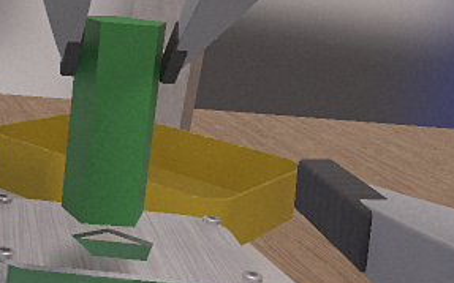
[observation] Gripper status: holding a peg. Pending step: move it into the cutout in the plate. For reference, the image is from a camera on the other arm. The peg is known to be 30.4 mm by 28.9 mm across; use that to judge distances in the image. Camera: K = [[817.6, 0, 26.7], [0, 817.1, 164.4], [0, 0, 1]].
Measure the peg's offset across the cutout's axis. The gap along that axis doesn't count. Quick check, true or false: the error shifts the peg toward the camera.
False
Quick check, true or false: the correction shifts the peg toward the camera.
True
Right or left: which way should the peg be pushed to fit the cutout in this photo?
It should be pushed to the right.
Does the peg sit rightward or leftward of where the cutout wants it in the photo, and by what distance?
Leftward, 6 mm
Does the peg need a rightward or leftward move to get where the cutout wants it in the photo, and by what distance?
Rightward, 6 mm
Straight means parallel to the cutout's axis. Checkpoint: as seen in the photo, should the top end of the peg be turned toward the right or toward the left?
right
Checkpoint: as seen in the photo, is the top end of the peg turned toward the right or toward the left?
left
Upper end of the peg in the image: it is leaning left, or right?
left
